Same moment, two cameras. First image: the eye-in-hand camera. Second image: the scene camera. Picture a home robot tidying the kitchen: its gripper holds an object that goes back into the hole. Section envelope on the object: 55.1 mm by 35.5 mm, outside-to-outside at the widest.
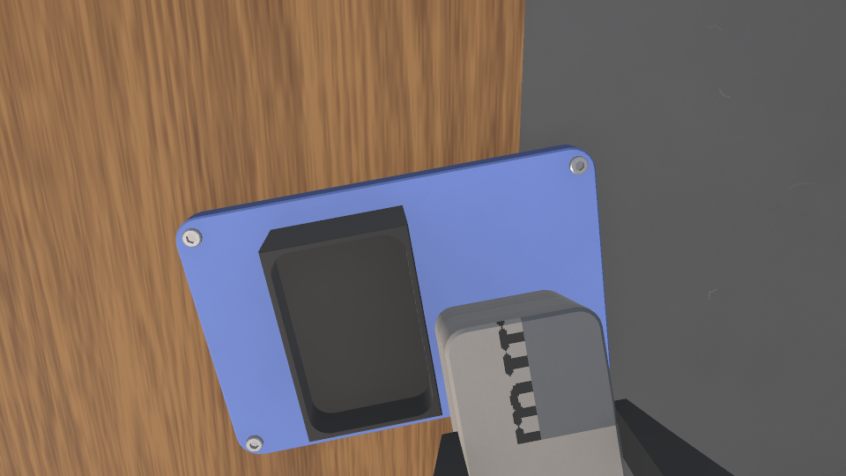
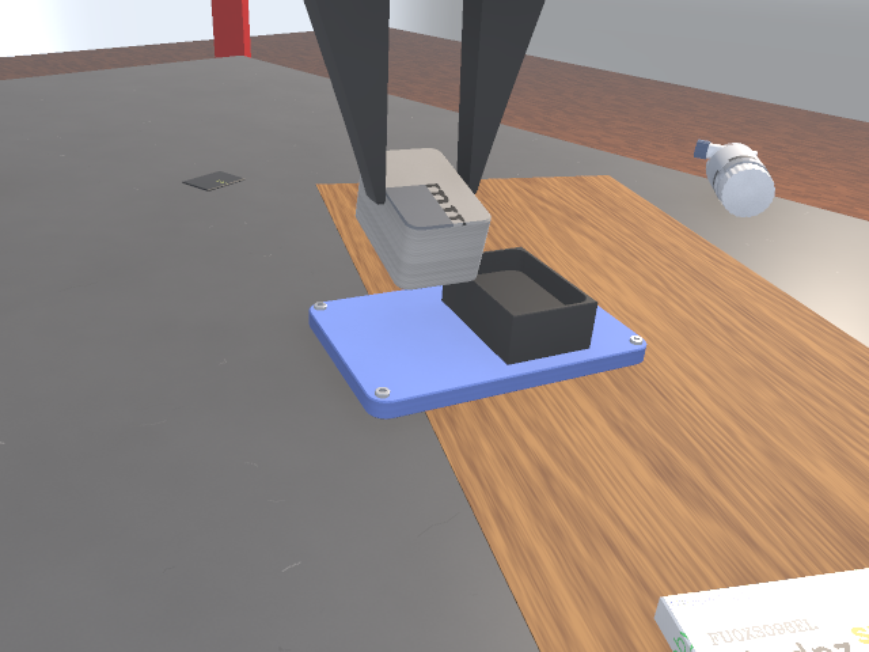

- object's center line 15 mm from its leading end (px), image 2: [419, 215]
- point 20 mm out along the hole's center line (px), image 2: [523, 233]
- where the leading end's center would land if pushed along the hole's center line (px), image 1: [504, 376]
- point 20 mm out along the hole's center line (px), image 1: [355, 375]
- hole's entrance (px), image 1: [356, 339]
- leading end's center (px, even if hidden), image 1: [513, 397]
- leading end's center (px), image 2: [414, 245]

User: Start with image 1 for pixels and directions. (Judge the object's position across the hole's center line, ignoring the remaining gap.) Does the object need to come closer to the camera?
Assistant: Yes.
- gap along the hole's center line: 1.11 cm
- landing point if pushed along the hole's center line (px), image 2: [412, 270]
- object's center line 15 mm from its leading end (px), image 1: [526, 416]
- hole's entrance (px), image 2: [518, 278]

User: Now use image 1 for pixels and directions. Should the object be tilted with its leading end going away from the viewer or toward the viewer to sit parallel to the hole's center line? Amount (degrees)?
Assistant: 14° toward

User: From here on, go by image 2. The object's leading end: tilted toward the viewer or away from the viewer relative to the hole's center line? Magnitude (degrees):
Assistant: 12° away

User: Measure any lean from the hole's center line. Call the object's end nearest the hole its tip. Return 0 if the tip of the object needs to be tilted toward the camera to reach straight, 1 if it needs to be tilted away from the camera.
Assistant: 0
